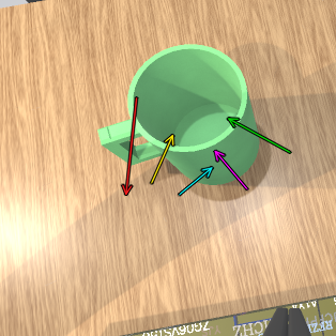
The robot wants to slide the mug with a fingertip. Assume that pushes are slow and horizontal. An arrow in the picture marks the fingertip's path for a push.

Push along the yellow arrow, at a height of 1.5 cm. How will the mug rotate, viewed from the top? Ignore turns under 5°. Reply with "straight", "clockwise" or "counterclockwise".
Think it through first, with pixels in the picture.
The push goes from [151, 182] to [172, 135].
In the picture, it goes mostly up.
The center of mass is at [198, 128]. Projected to the push's height, it's at [203, 137].
The push's line passes left of the center of mass.
Pushing up, left of the center of mass, turns it clockwise.
Answer: clockwise
